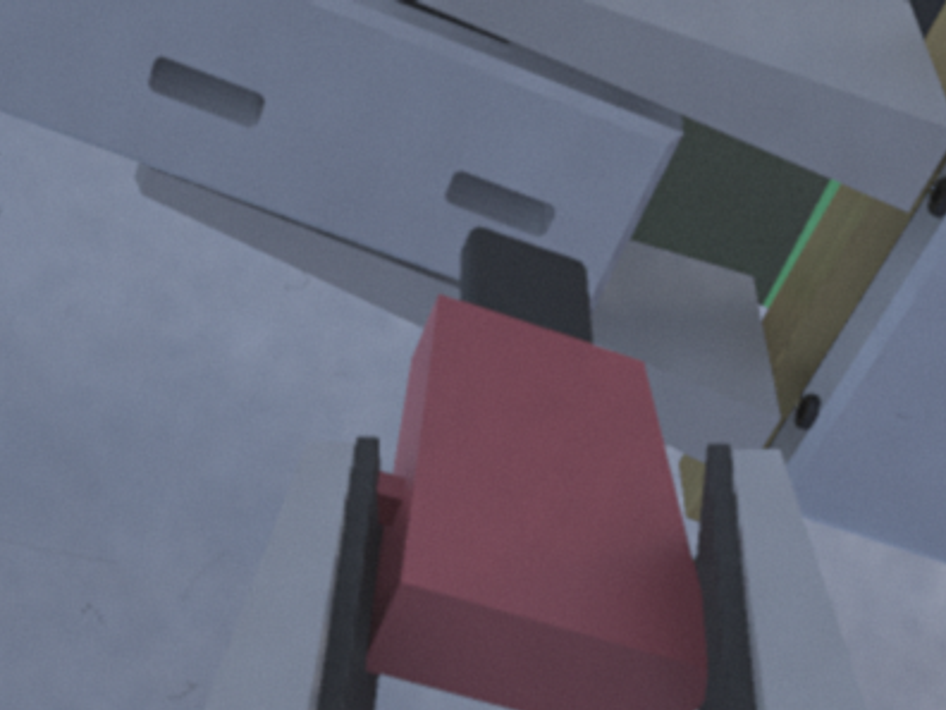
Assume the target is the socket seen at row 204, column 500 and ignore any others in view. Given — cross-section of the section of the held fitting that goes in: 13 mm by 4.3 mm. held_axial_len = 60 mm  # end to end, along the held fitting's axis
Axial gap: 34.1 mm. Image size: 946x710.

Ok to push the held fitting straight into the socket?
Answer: No. Swing the held fitting's back end 3° to the left, pivoting on its tip. Shift the held fitting 2.9 mm to the left and 12.5 mm away from the viewer. Then push it straight in.

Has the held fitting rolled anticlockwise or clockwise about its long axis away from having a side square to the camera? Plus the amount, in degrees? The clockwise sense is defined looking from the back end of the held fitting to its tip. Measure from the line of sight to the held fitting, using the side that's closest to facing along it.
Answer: 24° clockwise

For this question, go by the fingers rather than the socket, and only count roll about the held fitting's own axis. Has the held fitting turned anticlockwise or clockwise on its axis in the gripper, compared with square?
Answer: Clockwise
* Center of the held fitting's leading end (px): (523, 260)
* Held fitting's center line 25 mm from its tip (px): (529, 405)
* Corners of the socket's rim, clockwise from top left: (455, 168), (558, 207), (543, 239), (442, 201)
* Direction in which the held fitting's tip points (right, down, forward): [-0.01, -0.72, 0.70]
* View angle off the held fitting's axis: 31°
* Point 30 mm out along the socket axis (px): (492, 342)
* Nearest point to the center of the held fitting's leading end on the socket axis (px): (490, 363)
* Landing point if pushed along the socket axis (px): (529, 106)
